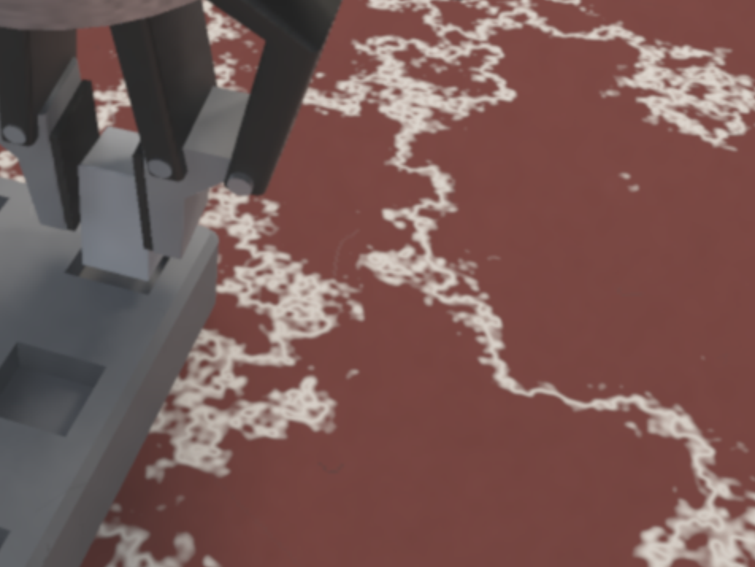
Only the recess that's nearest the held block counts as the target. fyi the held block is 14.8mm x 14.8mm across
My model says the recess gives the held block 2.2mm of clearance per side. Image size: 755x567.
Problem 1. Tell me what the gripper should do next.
It's lined up and straight, so slide it straight in.
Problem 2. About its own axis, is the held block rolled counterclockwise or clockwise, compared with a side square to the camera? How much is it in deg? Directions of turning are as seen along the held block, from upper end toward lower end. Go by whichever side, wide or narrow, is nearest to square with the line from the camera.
clockwise, 23 degrees
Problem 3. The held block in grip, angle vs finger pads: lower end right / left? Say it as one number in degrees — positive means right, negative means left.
0
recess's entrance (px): (123, 256)
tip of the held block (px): (128, 252)
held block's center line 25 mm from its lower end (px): (127, 157)
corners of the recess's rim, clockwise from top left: (99, 220), (180, 240), (148, 295), (63, 272)
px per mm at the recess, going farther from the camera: 3.0
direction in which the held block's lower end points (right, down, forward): [-0.01, 0.80, 0.60]
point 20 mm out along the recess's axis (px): (122, 181)
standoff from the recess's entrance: 1 mm
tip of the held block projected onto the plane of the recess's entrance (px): (128, 258)
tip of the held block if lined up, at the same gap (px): (123, 251)
